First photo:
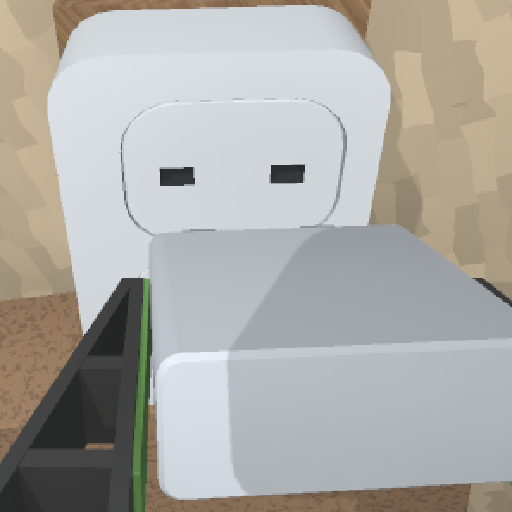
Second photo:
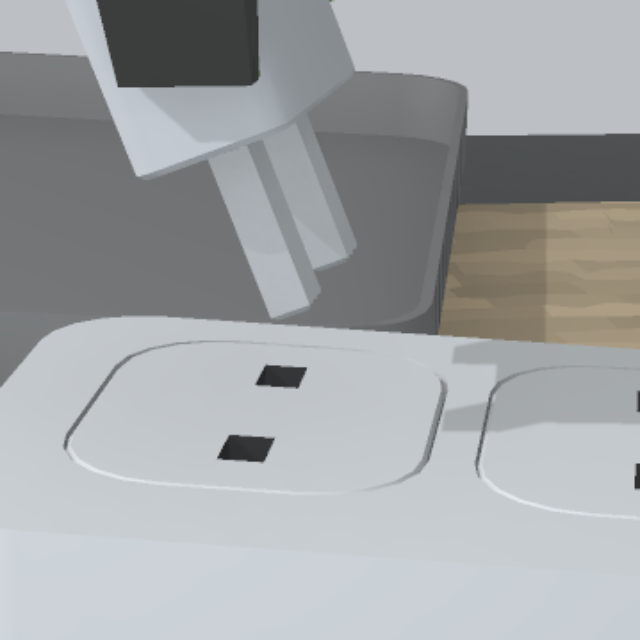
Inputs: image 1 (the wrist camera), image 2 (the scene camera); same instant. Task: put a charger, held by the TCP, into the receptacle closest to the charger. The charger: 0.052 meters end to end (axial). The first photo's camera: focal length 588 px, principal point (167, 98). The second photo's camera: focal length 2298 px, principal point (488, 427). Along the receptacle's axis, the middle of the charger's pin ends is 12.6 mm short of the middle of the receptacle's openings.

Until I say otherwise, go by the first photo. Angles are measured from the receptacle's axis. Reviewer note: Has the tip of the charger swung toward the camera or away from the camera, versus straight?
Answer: The tip has swung 23° away from the camera.
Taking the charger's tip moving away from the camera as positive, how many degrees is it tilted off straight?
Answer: 23°
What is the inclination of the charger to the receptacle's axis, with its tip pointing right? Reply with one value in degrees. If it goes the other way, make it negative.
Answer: -8
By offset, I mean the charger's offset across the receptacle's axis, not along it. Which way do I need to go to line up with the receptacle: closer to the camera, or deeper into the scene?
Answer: Closer to the camera.
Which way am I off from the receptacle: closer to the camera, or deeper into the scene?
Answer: Deeper into the scene.
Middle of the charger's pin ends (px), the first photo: (257, 236)
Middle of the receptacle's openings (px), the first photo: (232, 175)
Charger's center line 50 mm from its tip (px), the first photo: (357, 409)
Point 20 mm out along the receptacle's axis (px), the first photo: (242, 247)
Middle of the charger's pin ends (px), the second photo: (318, 284)
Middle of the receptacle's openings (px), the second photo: (264, 410)
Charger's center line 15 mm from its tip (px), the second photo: (263, 143)
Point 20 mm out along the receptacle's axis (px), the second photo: (268, 218)
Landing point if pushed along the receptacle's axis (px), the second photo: (315, 402)
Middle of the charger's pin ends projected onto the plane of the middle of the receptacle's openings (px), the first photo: (249, 193)
